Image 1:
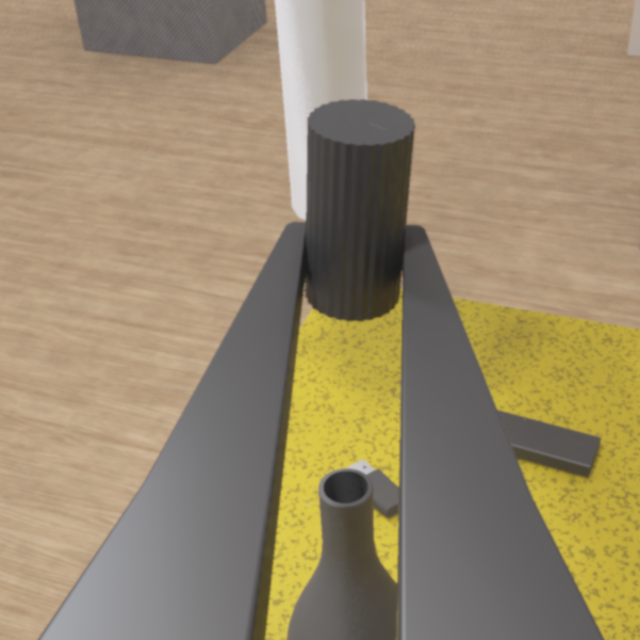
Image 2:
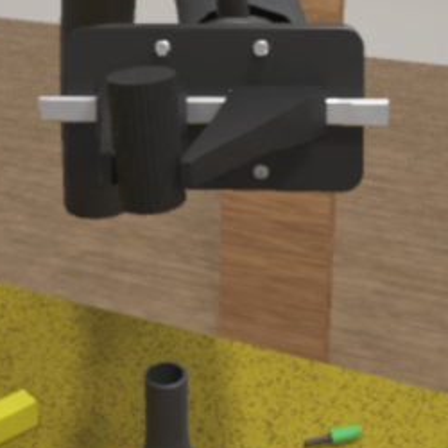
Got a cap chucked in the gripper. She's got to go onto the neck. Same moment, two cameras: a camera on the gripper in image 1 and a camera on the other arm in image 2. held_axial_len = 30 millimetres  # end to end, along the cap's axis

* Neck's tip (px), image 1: (345, 486)
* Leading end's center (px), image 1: (352, 293)
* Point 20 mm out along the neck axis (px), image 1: (341, 408)
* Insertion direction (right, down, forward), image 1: [0.03, 0.79, 0.61]
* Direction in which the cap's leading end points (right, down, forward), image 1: [-0.04, 0.78, 0.62]
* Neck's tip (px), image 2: (166, 374)
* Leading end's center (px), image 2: (152, 201)
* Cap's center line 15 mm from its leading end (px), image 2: (146, 139)
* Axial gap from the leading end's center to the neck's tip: 45 mm
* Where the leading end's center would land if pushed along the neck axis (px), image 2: (155, 372)
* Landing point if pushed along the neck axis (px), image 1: (359, 488)

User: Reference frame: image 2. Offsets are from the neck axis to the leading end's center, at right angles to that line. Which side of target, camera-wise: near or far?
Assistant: Far.

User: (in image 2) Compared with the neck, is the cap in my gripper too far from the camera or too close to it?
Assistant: It's too far from the camera.

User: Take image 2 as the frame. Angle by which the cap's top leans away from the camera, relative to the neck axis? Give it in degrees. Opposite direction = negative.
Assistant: +1

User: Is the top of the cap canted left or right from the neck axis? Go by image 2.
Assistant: Left
